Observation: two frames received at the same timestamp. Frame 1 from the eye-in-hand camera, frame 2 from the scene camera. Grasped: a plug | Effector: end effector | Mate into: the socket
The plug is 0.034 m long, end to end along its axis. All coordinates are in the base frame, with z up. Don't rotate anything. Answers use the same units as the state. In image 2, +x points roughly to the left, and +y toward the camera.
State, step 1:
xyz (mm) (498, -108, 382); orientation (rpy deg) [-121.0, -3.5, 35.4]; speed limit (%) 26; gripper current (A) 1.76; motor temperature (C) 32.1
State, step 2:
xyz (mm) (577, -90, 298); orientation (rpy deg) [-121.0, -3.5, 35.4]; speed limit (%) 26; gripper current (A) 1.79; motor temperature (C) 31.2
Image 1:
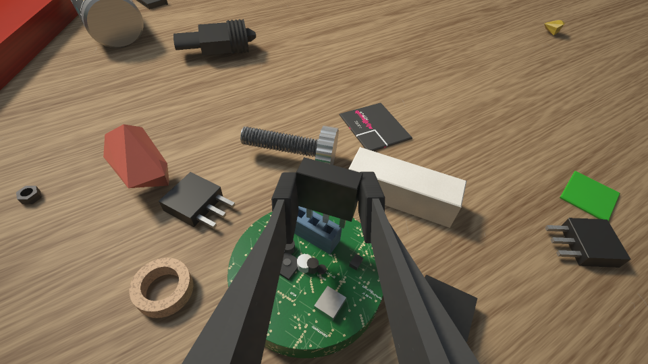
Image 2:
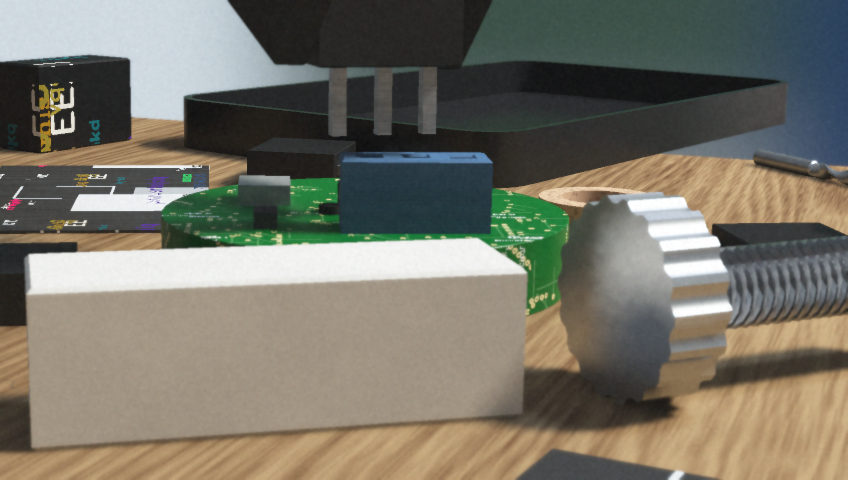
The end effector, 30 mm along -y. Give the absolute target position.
(577, -120, 298)

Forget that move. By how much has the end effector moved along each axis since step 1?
(79, 18, -84)

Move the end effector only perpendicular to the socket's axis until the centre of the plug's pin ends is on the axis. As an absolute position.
(571, -91, 298)
